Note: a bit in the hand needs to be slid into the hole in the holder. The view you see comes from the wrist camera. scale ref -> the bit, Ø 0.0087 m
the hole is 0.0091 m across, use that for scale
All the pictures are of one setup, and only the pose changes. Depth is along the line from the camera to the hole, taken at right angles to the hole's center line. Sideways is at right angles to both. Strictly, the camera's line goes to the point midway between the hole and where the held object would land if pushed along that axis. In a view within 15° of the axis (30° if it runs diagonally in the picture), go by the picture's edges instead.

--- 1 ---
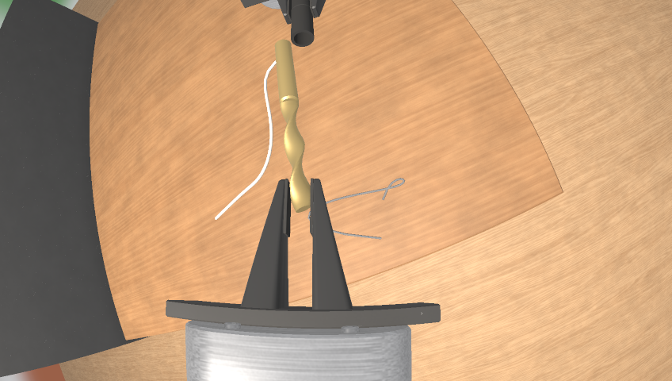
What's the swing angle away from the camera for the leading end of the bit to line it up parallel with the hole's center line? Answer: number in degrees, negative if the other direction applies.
-1
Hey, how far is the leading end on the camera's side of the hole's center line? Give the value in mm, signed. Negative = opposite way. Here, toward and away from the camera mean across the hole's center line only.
-2.7
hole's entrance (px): [302, 38]
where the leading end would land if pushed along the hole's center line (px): [282, 42]
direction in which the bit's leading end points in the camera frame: [-0.17, -0.92, 0.35]

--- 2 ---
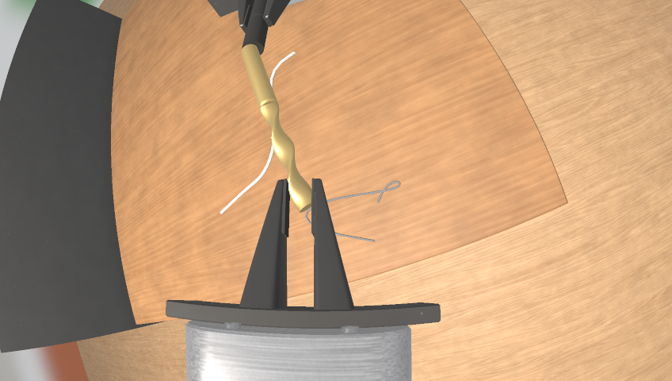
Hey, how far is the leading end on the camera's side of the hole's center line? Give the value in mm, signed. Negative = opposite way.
4.6
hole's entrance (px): [252, 49]
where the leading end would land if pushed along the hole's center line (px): [250, 42]
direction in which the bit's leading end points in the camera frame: [-0.38, -0.88, 0.30]
